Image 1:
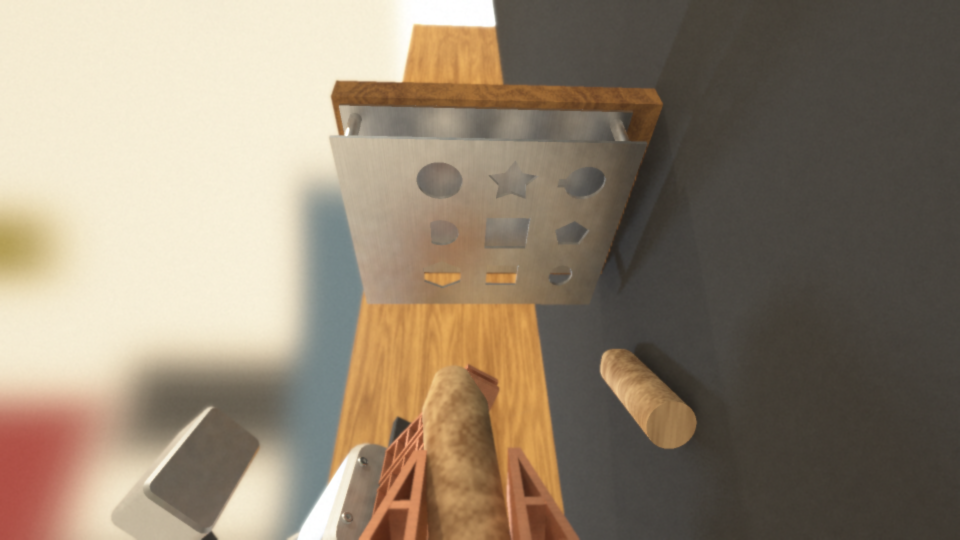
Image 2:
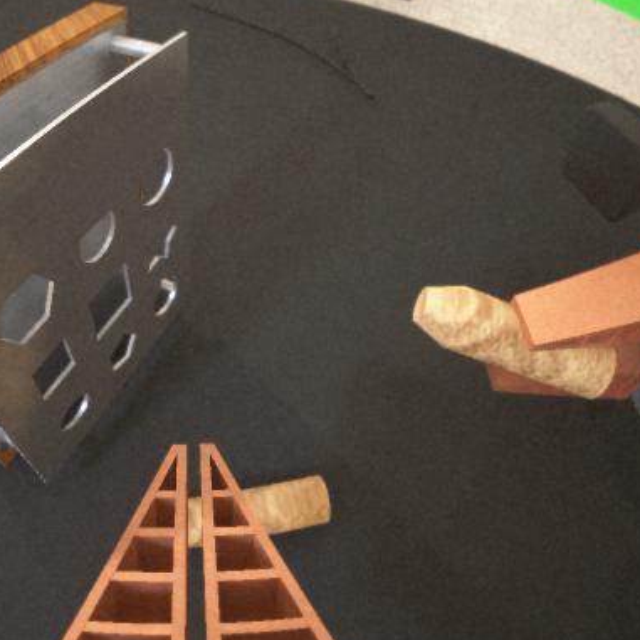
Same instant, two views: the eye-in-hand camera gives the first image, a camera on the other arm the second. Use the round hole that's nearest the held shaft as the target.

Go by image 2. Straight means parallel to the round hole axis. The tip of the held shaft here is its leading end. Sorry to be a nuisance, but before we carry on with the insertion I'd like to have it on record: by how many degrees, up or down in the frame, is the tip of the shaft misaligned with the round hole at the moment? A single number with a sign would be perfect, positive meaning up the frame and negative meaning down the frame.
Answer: -3°

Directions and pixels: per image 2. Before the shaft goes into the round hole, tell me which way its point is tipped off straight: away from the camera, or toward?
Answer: Toward

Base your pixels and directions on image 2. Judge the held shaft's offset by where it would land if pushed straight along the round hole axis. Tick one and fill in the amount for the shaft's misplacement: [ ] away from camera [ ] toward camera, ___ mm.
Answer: Away from camera, 2.5 mm

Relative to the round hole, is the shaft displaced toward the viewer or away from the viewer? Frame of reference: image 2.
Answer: Away from the viewer

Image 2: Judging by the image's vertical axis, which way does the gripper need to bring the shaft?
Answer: Up

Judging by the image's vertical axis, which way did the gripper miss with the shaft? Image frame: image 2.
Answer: Down
